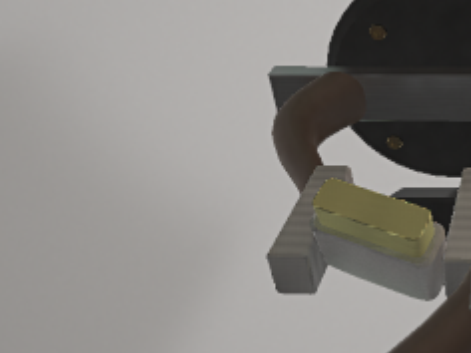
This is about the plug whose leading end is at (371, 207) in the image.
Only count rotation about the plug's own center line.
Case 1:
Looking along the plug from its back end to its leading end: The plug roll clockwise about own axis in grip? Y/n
no

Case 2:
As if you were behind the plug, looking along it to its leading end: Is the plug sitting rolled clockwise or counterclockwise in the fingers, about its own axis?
counterclockwise

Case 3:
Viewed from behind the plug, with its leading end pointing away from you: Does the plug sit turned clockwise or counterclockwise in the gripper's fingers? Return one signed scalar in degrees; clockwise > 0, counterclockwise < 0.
-16
